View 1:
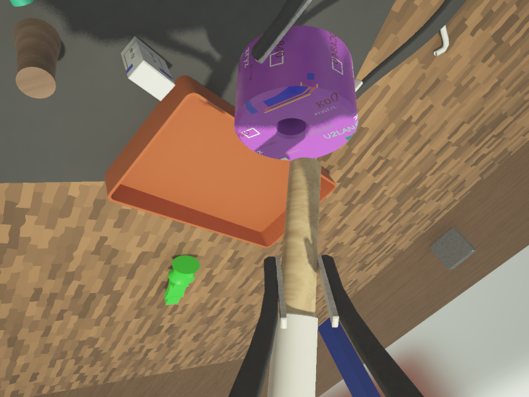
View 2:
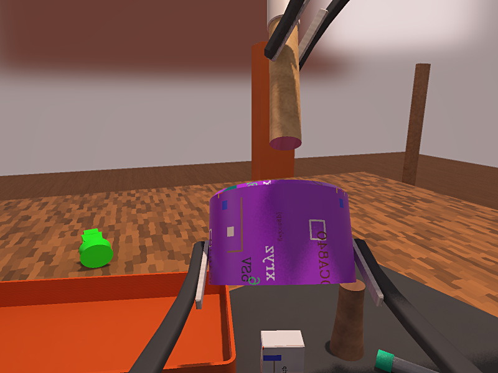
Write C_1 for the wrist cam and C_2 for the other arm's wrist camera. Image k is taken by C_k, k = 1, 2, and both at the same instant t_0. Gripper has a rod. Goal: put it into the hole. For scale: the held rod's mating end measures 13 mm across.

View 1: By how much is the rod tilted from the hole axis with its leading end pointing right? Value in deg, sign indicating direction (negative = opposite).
4

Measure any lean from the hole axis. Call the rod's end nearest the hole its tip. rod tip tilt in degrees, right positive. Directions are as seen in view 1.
4

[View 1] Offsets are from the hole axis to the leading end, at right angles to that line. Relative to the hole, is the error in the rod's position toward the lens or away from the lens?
Toward the lens

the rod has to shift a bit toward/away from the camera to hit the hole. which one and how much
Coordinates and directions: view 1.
away, 4 mm

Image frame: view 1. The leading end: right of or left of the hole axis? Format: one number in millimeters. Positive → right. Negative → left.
6

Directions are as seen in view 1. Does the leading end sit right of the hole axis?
yes
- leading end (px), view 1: [305, 165]
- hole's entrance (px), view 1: [291, 129]
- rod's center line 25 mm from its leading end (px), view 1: [301, 222]
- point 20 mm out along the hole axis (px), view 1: [291, 168]
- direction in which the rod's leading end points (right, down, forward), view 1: [0.10, -0.92, 0.38]
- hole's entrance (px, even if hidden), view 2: [284, 197]
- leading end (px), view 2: [285, 143]
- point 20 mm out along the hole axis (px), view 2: [281, 151]
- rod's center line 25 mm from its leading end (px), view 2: [284, 91]
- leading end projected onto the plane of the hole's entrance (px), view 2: [288, 193]
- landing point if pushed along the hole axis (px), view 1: [304, 123]

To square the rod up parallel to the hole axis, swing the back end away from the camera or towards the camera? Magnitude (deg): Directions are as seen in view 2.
4 deg towards

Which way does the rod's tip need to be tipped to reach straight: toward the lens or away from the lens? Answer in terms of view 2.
Away from the lens, by 4°.

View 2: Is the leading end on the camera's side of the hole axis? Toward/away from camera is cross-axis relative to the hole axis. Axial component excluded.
yes
